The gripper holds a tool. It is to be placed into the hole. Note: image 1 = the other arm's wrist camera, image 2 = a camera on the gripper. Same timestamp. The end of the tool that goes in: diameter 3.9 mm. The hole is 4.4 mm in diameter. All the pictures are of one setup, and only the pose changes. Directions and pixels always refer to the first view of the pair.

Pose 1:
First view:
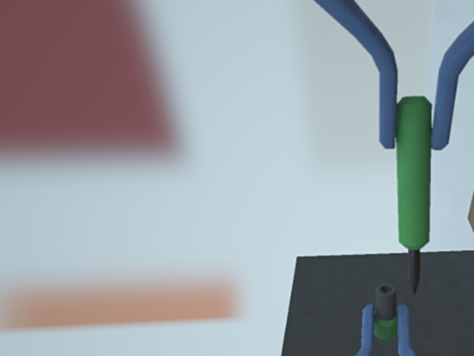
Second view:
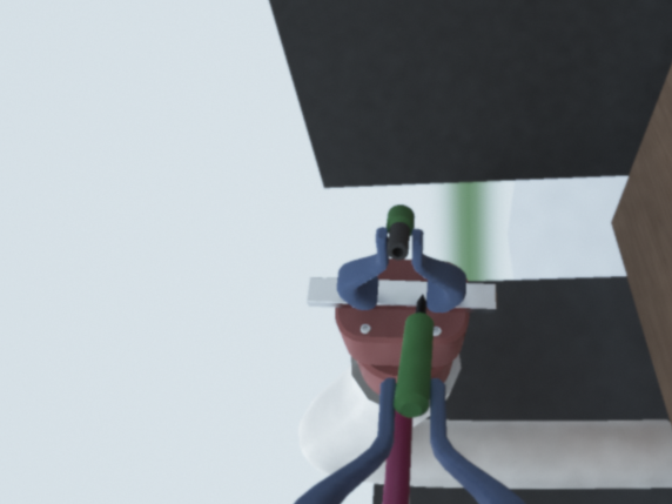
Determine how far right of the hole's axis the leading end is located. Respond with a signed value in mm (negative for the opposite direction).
10.3

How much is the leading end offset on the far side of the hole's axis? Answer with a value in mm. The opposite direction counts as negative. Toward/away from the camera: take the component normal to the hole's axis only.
-12.5

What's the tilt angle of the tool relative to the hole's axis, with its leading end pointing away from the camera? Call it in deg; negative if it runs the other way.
-11.5

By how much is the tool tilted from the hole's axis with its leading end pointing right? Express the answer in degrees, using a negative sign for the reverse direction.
2.8
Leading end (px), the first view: (414,294)

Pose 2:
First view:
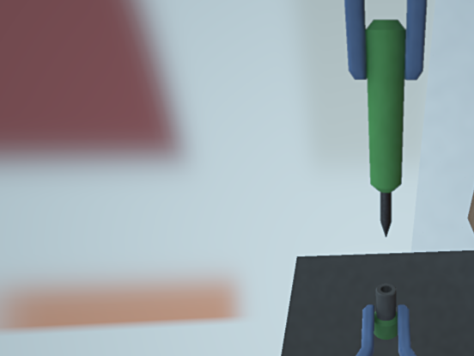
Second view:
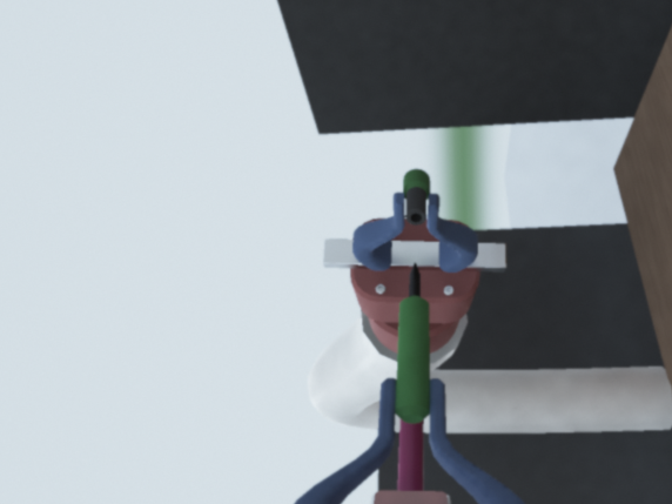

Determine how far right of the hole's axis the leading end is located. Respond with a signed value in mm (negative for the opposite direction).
0.0

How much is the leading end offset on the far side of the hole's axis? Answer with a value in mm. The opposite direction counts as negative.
0.0

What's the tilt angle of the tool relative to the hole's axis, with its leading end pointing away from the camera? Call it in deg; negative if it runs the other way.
0.0

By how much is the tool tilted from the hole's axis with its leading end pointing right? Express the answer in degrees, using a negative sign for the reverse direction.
0.0
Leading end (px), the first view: (386,236)

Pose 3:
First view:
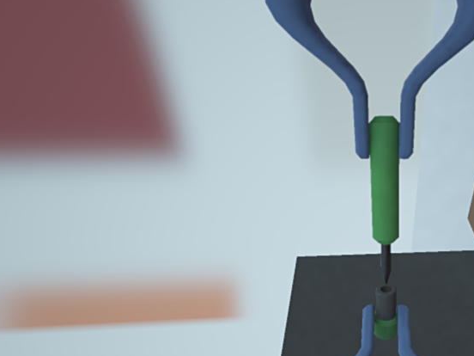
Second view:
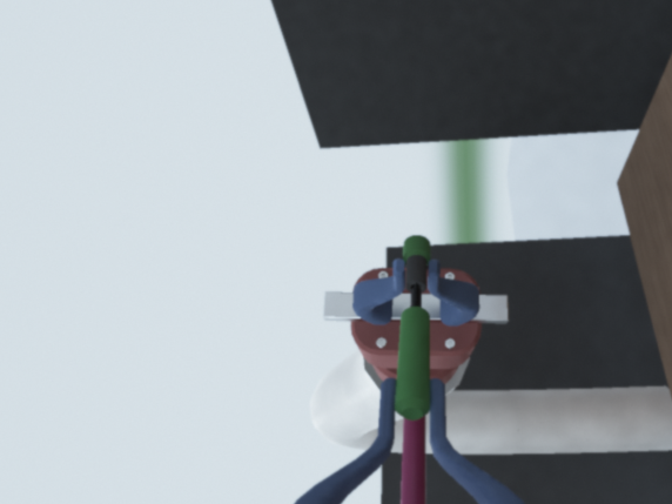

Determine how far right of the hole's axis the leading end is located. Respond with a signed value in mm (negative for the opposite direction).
0.1

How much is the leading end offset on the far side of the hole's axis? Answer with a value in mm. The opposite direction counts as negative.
3.0

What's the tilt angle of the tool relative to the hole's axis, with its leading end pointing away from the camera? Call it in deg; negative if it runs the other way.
-12.2

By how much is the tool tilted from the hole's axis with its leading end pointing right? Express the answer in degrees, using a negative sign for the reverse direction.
0.6
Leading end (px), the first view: (386,283)

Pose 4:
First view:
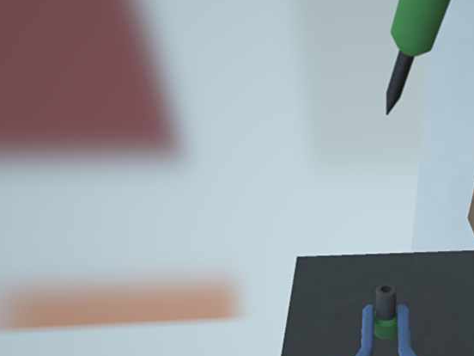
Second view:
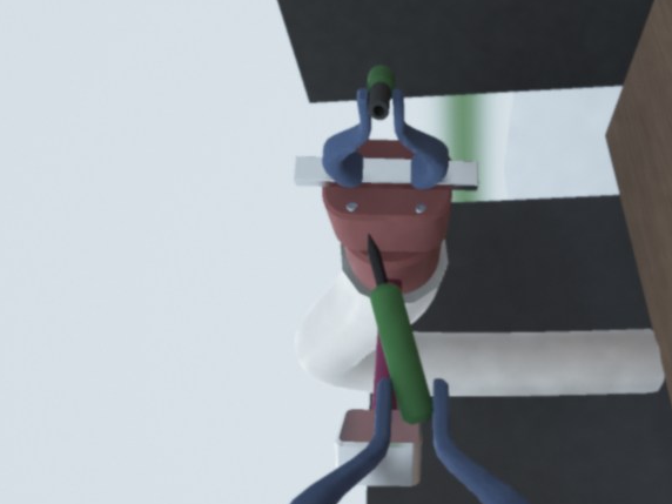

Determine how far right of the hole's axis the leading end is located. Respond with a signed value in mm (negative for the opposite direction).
0.3

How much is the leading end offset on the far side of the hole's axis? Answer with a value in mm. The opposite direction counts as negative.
-2.6

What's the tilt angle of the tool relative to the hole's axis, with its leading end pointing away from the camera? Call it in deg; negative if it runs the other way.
24.4

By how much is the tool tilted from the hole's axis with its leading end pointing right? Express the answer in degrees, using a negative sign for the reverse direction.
-16.5
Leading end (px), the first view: (386,114)

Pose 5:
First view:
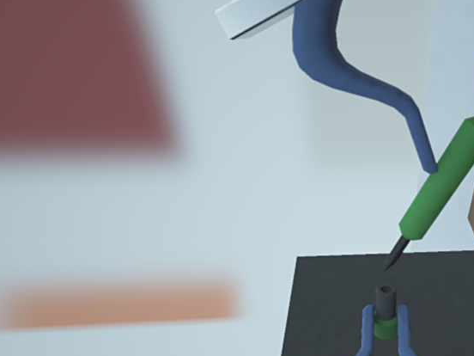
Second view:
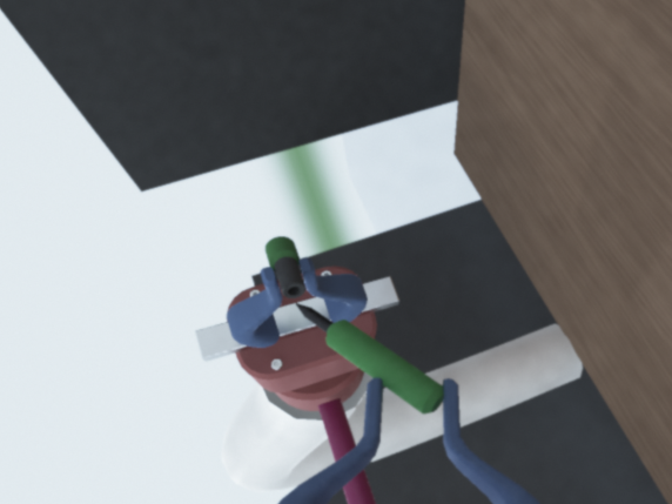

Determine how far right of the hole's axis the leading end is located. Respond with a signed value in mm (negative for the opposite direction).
-0.8

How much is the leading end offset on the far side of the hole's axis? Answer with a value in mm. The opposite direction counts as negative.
1.9

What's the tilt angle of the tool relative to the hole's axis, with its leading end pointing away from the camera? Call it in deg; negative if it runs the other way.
-2.0

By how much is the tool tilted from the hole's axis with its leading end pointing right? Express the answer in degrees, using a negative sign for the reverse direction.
-29.2
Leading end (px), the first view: (384,270)

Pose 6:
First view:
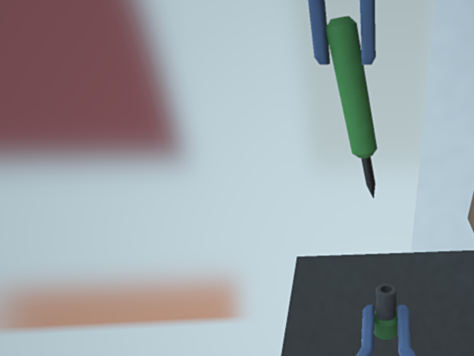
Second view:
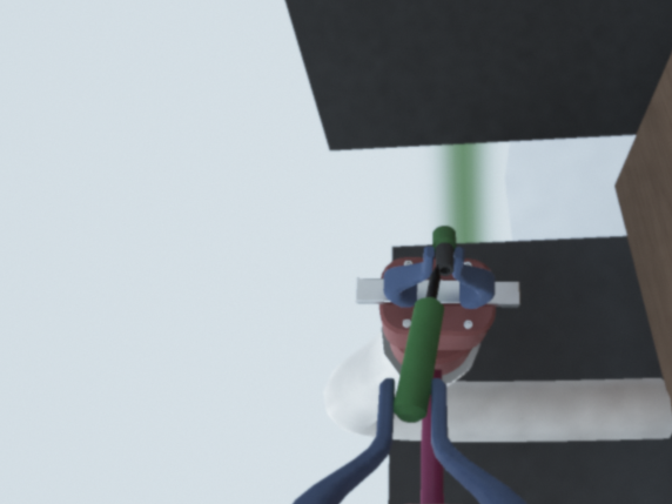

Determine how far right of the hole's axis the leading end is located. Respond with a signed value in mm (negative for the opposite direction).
-4.5

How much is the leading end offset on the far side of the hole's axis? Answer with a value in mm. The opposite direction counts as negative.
29.9

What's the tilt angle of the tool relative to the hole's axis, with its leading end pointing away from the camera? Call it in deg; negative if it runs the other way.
-0.5

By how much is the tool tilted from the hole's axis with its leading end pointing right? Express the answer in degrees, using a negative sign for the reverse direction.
8.7
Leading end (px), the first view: (373,197)
